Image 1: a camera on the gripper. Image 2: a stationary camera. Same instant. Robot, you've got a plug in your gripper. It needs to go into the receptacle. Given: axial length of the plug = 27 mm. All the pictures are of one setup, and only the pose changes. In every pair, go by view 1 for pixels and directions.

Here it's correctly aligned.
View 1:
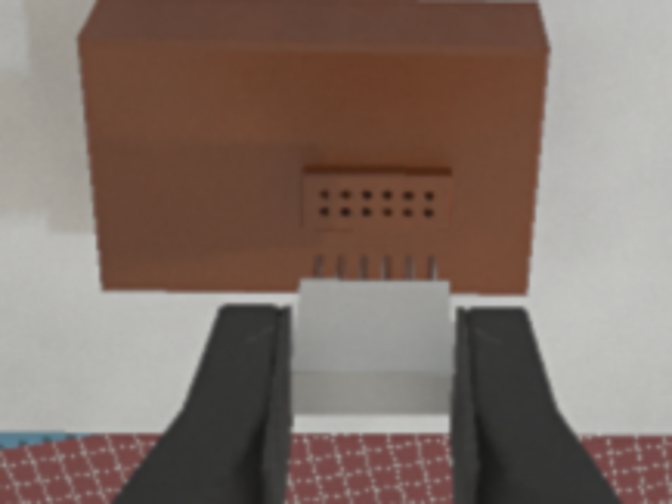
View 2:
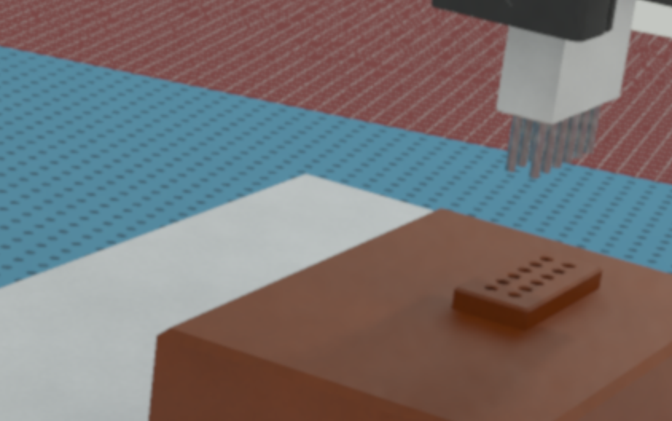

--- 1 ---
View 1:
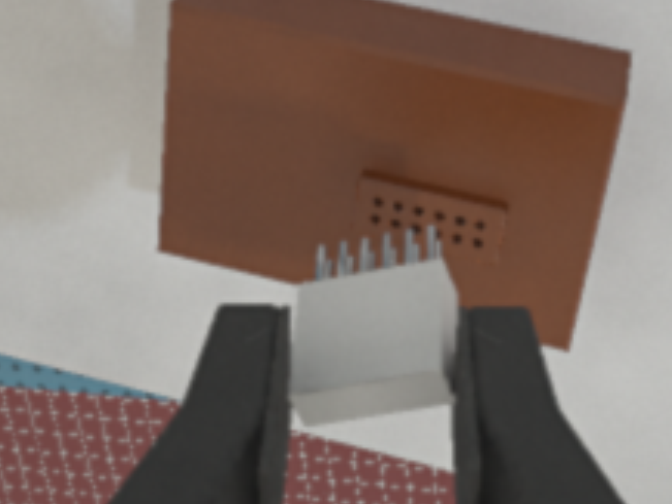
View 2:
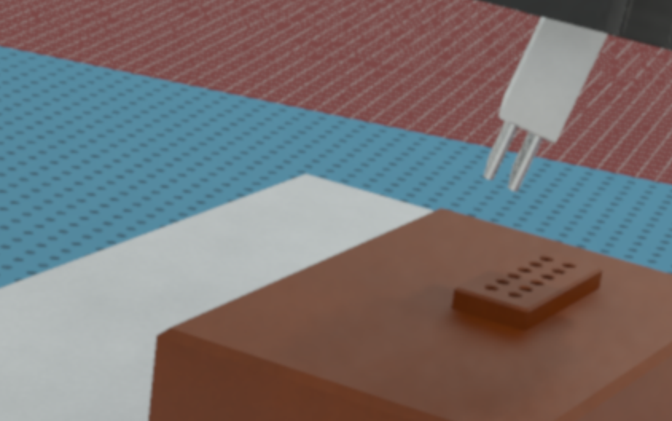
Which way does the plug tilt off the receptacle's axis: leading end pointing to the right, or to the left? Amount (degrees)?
Left, 15°

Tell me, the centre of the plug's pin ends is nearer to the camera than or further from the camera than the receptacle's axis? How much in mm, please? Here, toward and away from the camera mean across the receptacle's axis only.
Nearer, 3.3 mm

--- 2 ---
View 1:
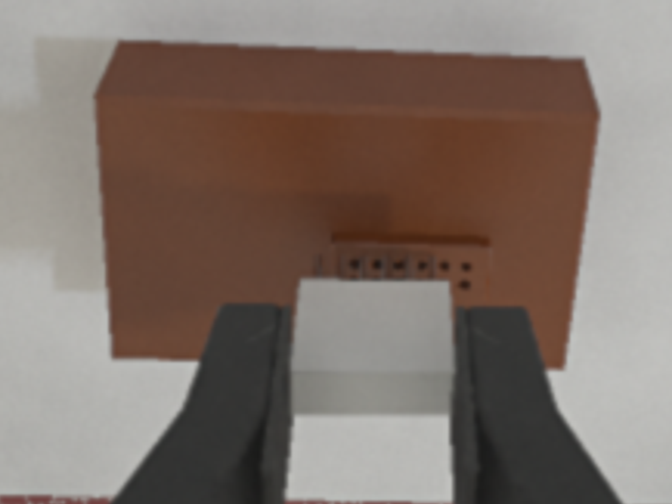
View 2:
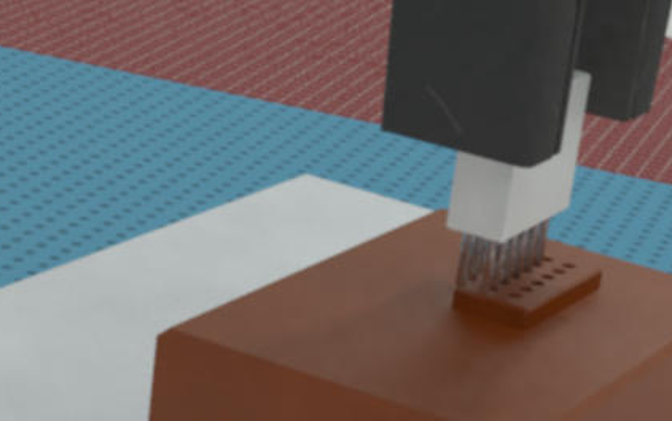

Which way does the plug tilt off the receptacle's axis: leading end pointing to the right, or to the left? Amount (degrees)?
0°

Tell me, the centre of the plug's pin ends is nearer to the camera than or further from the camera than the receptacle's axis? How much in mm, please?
Nearer, 2.5 mm

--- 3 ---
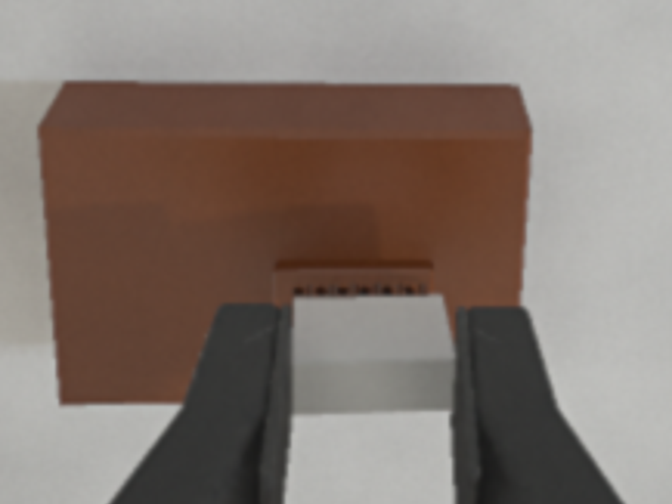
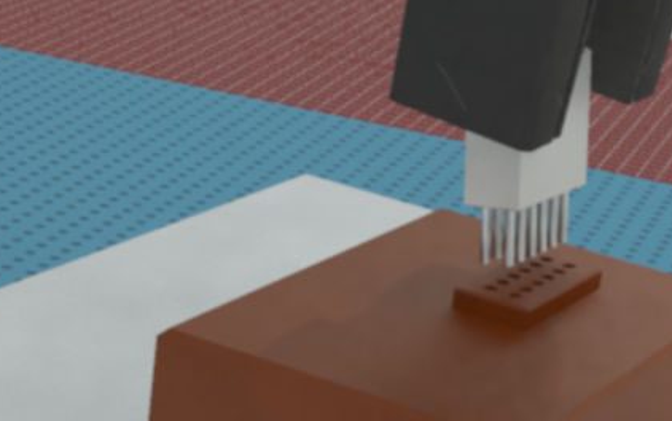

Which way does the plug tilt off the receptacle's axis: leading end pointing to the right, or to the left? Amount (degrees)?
Left, 2°

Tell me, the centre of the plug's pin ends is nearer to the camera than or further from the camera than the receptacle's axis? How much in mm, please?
Nearer, 2.3 mm

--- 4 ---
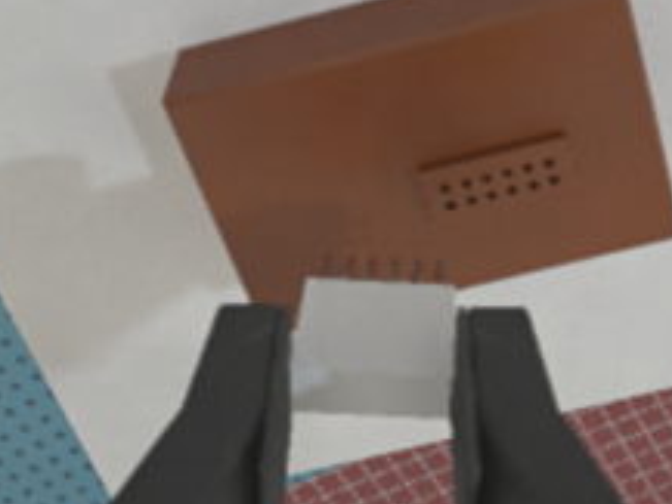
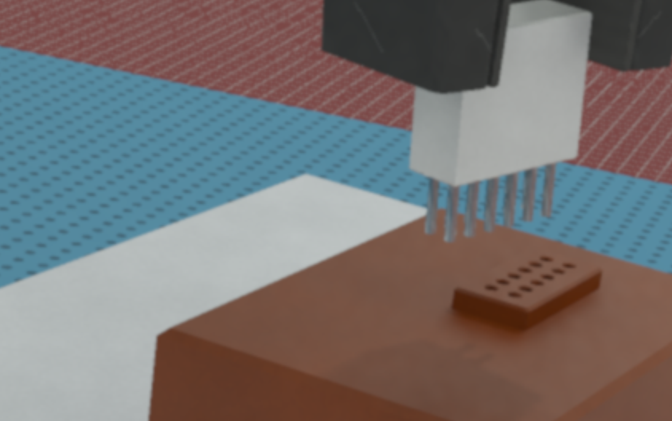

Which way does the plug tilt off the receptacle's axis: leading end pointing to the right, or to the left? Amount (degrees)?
Right, 3°

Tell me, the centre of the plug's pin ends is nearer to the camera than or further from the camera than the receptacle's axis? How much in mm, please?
Further, 5.6 mm
